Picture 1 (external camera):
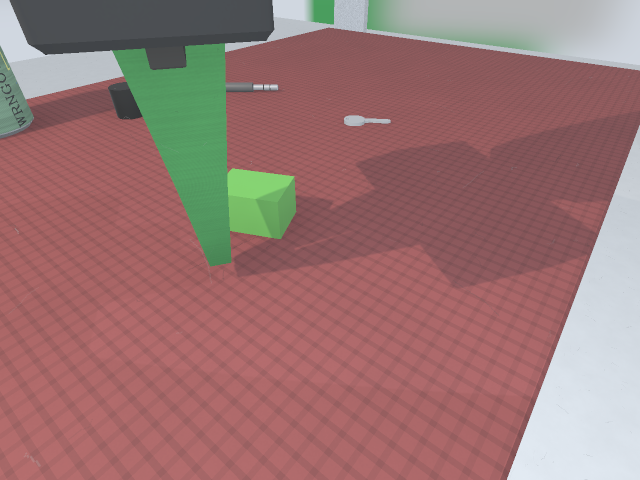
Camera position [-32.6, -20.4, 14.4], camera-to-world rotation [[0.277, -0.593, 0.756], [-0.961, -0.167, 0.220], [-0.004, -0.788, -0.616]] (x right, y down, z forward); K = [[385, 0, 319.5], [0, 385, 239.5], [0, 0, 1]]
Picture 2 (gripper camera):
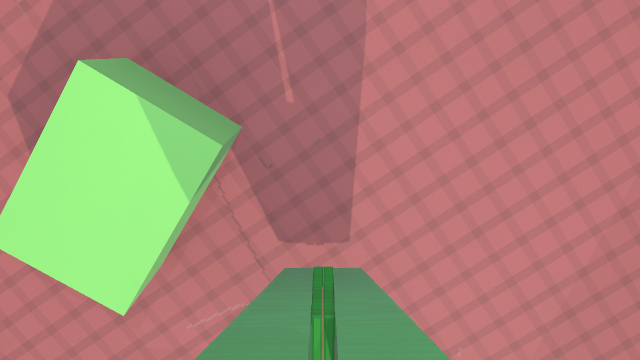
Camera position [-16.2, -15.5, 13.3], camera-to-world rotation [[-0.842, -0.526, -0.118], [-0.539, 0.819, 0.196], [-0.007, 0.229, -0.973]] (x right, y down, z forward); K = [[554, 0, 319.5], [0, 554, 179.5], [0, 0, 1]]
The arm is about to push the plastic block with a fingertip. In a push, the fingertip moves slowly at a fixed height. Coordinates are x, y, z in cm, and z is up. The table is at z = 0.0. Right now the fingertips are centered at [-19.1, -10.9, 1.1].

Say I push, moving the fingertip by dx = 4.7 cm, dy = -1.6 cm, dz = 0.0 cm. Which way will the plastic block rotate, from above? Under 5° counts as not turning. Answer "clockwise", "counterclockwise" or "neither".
counterclockwise
